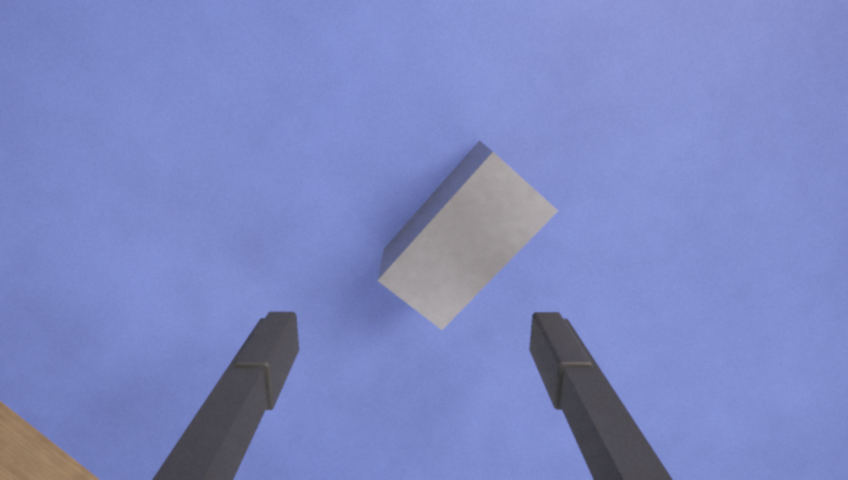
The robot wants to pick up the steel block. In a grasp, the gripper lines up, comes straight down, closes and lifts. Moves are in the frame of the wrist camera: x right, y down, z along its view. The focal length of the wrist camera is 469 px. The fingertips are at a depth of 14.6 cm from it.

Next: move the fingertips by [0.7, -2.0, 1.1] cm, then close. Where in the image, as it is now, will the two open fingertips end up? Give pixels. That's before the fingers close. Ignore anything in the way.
[329, 264] and [544, 265]

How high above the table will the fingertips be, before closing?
0.8 cm

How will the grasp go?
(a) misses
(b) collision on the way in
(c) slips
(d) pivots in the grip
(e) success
e

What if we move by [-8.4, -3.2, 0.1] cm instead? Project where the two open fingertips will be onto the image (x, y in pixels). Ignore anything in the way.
[27, 229] and [260, 230]

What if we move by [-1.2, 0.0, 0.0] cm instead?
[259, 331] and [491, 331]
